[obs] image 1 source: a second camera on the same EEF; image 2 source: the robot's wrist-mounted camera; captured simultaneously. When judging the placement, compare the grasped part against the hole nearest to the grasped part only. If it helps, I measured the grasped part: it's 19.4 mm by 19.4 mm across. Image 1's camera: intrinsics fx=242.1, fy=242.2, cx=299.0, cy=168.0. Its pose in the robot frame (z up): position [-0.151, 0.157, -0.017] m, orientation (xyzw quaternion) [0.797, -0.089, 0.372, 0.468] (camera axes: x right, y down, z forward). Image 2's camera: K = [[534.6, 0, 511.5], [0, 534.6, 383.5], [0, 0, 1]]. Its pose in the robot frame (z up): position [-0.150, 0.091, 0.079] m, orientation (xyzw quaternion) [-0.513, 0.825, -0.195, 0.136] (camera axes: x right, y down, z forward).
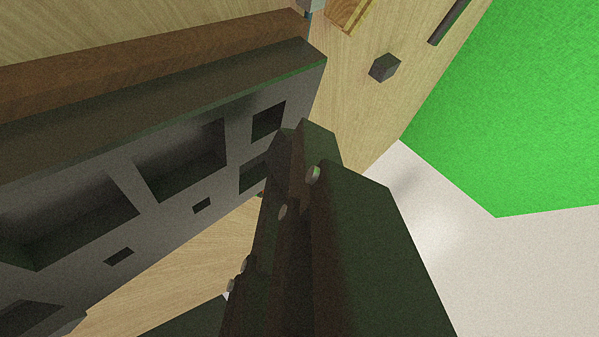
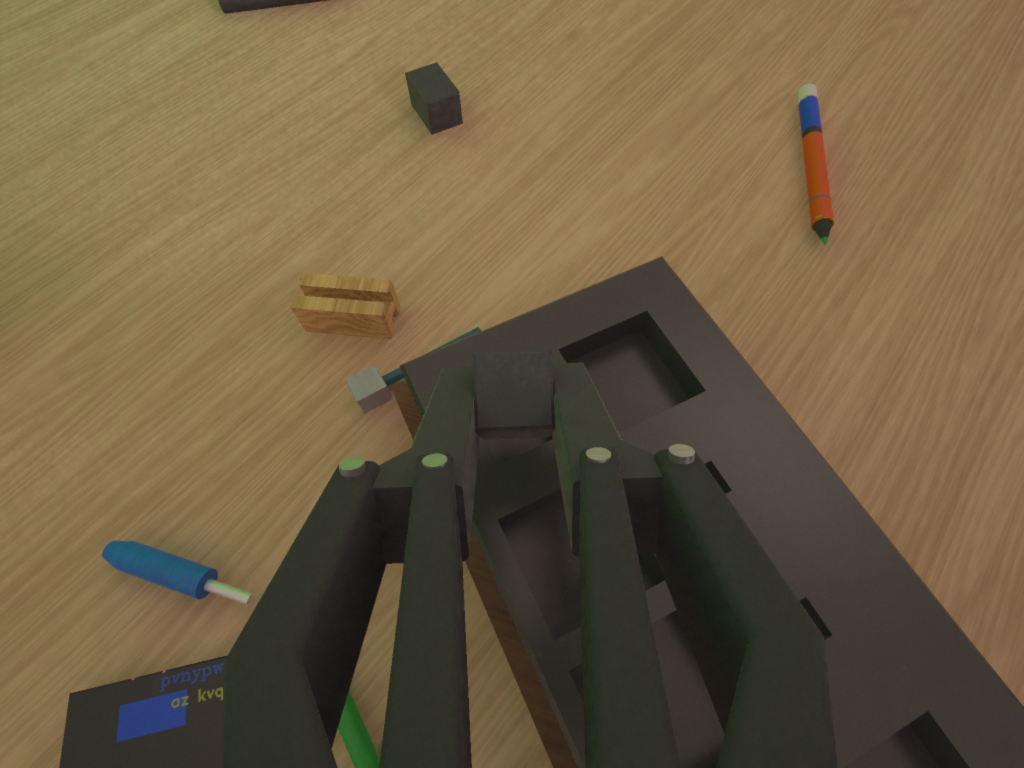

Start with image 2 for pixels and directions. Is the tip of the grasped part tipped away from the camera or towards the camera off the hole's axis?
Away
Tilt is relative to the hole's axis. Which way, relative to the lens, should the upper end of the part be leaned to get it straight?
Away from the lens
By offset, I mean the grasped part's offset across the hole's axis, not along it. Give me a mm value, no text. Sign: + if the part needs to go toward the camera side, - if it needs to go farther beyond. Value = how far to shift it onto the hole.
-1.5
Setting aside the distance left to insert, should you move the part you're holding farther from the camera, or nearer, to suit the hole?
Farther
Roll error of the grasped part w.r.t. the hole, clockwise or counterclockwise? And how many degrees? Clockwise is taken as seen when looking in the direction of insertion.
24° clockwise
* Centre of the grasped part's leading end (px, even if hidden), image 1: x=285, y=143
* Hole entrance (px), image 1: x=268, y=122
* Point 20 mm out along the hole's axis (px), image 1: x=293, y=147
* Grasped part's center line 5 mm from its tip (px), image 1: x=290, y=149
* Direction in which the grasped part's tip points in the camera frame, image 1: [-0.48, -0.71, 0.52]
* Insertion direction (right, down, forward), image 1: [-0.68, -0.68, 0.29]
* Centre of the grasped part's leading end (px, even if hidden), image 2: x=515, y=406
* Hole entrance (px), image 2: x=513, y=422
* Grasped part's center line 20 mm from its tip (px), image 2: x=514, y=396
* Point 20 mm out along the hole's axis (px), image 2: x=512, y=395
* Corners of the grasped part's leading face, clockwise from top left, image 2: x=484, y=378, x=543, y=375, x=546, y=434, x=486, y=437
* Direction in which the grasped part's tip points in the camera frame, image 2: [0.02, 0.17, 0.99]
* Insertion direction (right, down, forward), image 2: [0.02, 0.46, 0.89]
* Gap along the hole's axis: 15.9 mm
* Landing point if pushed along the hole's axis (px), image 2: x=516, y=427
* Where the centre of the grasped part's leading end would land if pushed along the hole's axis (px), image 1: x=265, y=123
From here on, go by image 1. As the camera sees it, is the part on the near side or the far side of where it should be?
the near side
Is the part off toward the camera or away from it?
toward
